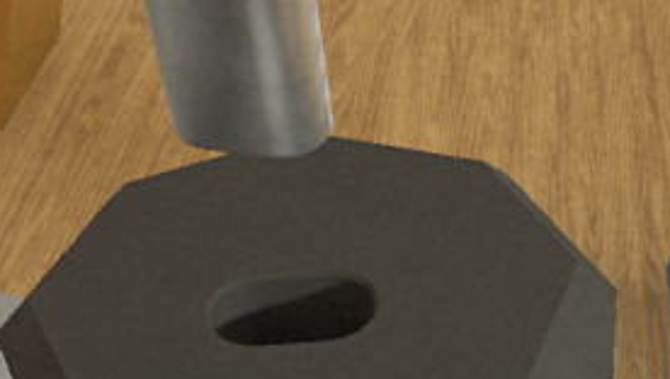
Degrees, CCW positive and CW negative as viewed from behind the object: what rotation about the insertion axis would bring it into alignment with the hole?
19°
